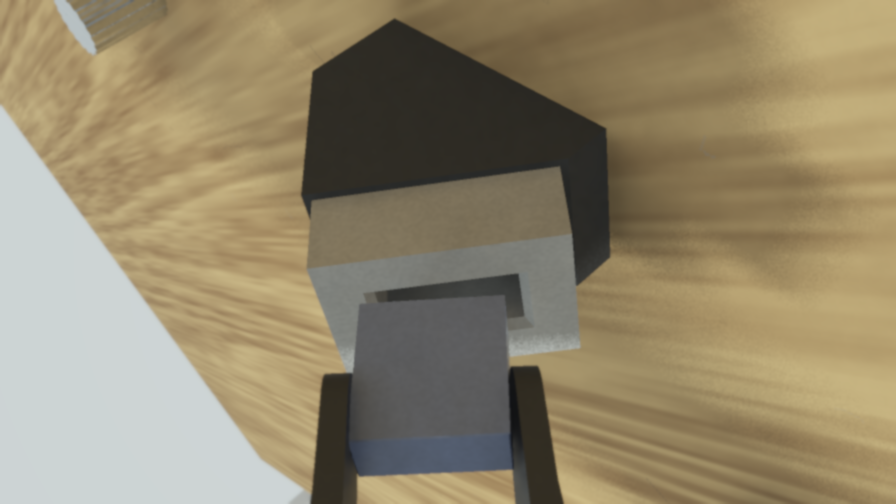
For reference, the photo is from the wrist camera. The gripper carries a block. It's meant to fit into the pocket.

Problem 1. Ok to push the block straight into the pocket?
Not yet. Swing the block's tail end 3 degrees right, pivoting on its leading end. Roll it 2 degrees counterclockwise, as seen from its tail end. Move the block 2 mm right and 10 mm away from the camera. Then guide it straight in.
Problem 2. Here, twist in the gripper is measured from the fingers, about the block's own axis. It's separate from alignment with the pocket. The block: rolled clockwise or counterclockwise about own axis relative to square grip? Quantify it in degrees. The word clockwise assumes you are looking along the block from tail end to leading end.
6 degrees counterclockwise
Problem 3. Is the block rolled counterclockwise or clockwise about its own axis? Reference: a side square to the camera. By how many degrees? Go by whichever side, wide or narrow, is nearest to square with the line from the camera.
8 degrees counterclockwise
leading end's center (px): [435, 318]
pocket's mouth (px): [451, 310]
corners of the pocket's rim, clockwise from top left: [373, 297], [519, 279], [525, 323], [387, 340]
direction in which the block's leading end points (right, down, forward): [0.01, -0.73, 0.68]
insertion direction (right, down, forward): [-0.04, -0.73, 0.68]
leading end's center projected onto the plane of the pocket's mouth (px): [433, 267]
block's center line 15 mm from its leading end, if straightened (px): [439, 411]
